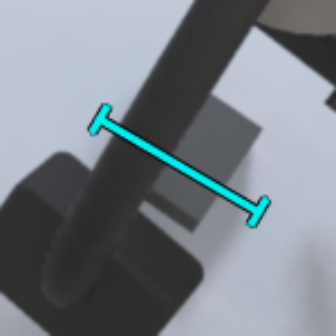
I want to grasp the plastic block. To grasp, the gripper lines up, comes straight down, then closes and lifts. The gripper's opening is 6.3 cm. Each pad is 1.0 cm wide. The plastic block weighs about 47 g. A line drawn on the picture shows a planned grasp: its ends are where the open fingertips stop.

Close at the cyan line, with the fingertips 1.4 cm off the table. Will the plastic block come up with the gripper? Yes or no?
Yes
